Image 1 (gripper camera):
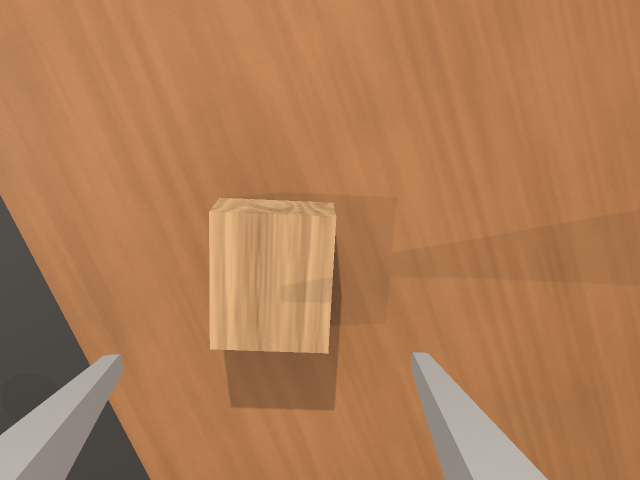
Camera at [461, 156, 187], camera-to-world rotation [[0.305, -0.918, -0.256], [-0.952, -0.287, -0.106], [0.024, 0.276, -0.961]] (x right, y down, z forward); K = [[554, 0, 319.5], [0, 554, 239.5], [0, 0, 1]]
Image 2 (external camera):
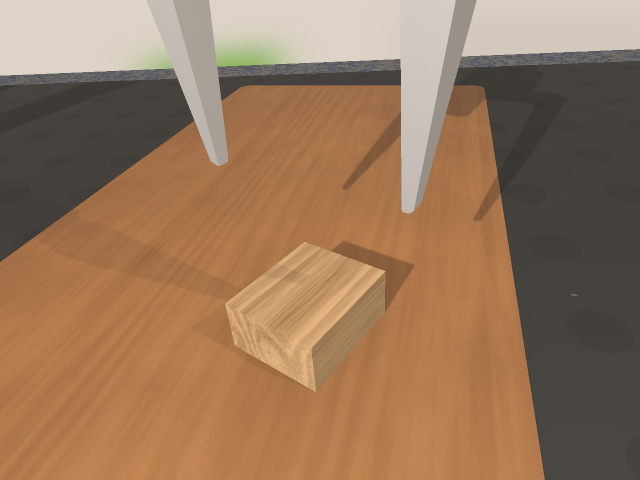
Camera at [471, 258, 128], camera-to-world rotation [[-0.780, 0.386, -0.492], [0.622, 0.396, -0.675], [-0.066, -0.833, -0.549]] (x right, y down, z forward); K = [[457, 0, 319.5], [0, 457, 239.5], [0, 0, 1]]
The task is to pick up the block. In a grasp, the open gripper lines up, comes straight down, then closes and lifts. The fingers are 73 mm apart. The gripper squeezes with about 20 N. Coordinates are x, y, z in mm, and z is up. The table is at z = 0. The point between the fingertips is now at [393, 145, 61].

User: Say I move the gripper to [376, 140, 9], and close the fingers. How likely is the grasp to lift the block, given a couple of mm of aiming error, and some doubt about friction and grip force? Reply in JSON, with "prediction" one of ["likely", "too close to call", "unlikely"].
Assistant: {"prediction": "too close to call"}
